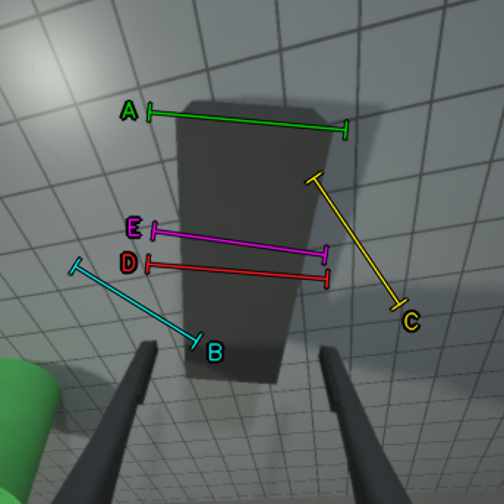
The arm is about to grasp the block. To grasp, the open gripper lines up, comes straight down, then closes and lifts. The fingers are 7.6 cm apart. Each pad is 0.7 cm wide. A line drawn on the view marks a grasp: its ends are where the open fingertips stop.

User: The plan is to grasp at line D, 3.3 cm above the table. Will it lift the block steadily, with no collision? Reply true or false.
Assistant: true
